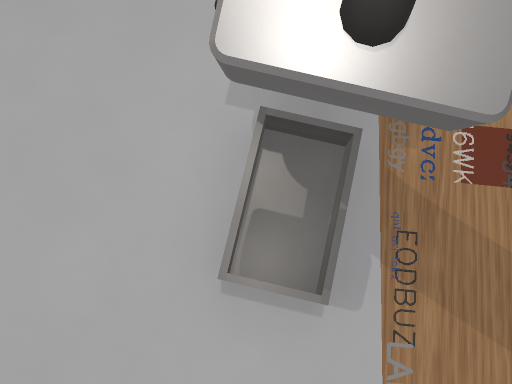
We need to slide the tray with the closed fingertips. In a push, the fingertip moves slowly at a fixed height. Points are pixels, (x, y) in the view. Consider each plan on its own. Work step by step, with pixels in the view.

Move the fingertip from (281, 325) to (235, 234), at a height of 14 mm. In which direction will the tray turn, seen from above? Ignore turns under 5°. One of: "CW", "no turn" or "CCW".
Center of mass: (290, 206)
Looking along the push, its line passes 34 mm left of the center of mass.
Pushing on the left turns it clockwise.
Answer: CW

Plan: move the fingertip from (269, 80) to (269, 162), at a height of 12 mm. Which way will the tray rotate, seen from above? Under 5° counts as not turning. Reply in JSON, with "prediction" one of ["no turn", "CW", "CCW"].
Center of mass: (290, 206)
Looking along the push, its line passes 11 mm right of the center of mass.
Pushing on the right turns it counterclockwise.
Answer: {"prediction": "CCW"}
